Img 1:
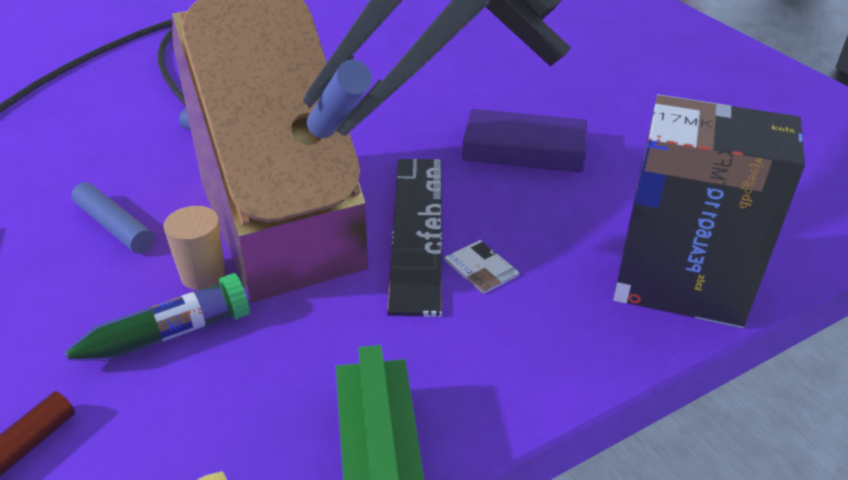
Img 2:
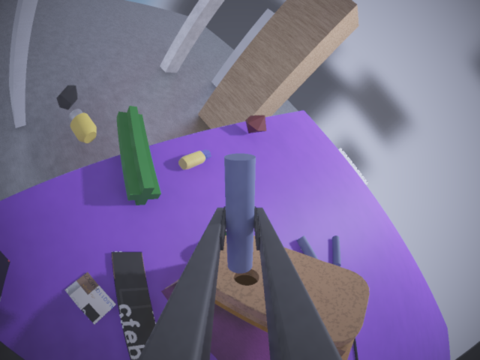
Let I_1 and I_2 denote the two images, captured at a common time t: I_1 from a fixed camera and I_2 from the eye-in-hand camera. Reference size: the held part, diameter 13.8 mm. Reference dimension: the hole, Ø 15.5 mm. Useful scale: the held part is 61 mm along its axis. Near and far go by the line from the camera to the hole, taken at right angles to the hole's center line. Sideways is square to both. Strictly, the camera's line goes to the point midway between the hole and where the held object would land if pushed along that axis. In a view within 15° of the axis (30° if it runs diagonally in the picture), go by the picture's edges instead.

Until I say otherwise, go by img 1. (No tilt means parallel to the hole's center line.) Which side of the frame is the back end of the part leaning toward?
Right

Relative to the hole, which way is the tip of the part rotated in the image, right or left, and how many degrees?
Left, 3 degrees

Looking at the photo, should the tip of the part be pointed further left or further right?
It should be pointed further right.

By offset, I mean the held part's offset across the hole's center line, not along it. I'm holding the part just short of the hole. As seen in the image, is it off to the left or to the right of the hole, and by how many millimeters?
To the right, 4.8 mm

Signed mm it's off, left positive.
-4.8 mm

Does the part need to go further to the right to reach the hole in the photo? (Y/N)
N
